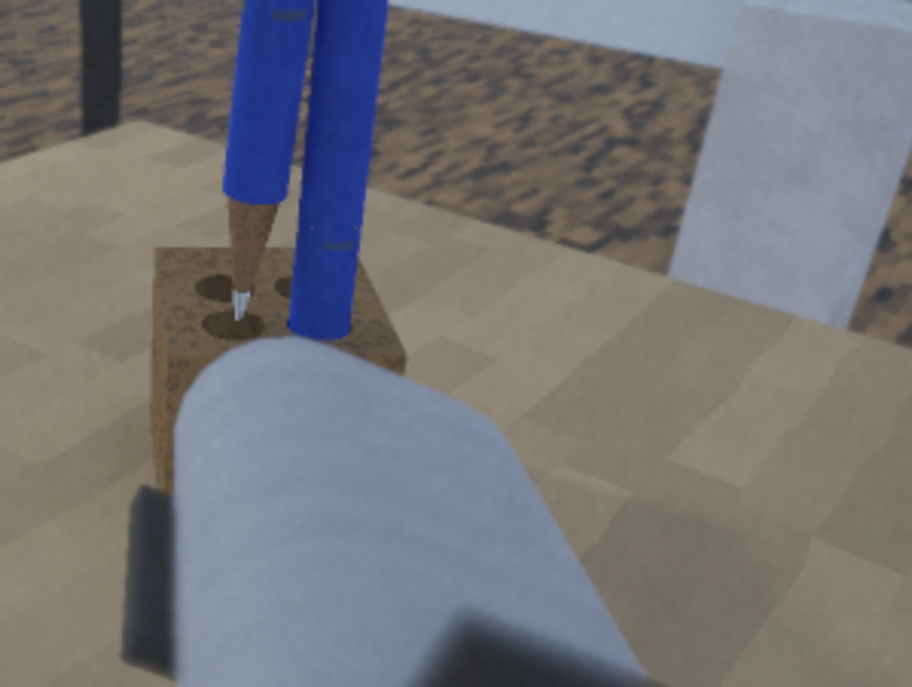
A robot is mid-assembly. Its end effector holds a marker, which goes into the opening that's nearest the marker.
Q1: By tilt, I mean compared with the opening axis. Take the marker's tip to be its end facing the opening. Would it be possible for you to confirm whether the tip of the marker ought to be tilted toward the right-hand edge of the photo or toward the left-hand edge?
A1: It ought to be tilted toward the right-hand edge.
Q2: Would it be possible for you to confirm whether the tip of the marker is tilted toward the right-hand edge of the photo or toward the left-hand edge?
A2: It is tilted toward the left-hand edge.
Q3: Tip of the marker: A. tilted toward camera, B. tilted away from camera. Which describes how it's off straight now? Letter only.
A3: B
